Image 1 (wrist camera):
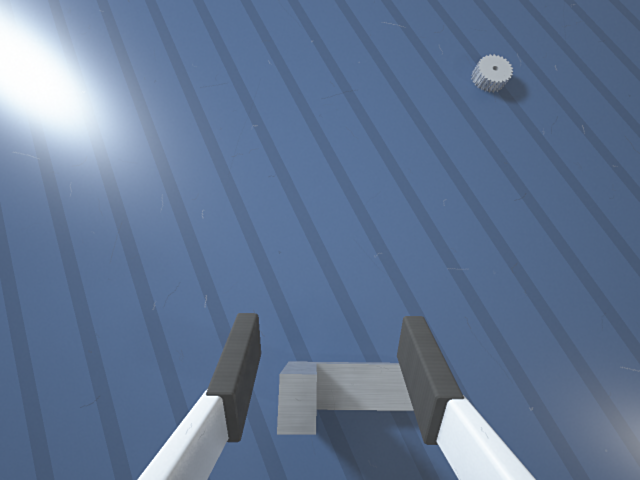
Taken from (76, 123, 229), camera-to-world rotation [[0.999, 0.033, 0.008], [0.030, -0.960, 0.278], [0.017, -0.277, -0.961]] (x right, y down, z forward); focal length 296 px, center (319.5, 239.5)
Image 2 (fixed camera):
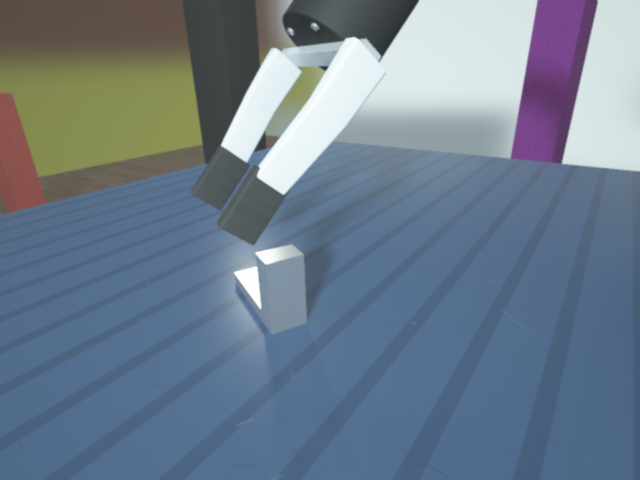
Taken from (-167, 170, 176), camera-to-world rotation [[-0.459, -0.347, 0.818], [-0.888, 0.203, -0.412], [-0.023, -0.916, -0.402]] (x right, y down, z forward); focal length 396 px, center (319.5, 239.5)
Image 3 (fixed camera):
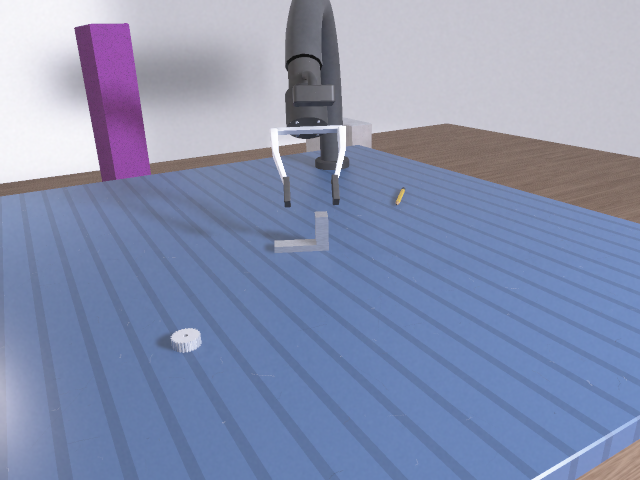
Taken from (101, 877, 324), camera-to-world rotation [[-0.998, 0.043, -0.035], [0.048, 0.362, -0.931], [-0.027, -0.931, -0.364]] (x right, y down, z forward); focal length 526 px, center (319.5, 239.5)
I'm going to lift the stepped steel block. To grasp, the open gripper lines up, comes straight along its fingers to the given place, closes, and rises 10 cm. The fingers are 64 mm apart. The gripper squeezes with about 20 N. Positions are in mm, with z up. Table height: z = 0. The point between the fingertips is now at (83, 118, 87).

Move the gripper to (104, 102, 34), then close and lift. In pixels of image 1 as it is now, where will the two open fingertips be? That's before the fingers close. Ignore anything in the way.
(307, 360) and (411, 362)

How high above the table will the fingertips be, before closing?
34 mm

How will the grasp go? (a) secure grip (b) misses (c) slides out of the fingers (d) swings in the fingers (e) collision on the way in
e
